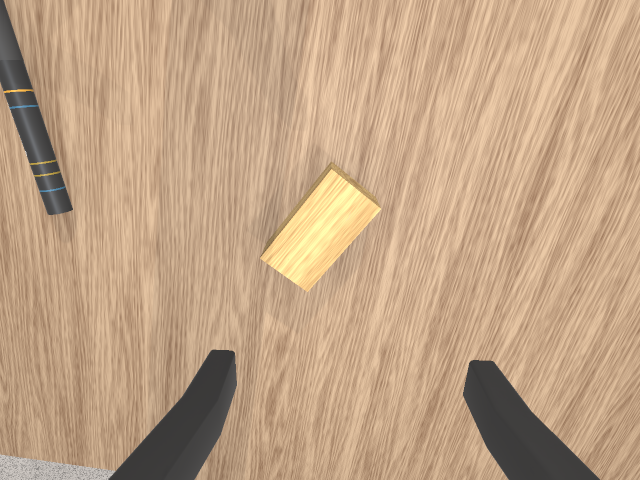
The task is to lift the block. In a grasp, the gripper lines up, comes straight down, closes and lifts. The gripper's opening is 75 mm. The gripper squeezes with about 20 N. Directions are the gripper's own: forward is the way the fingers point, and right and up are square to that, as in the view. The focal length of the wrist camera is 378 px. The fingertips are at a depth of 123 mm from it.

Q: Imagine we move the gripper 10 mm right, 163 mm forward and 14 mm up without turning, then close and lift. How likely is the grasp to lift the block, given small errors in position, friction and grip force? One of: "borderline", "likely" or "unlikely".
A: unlikely
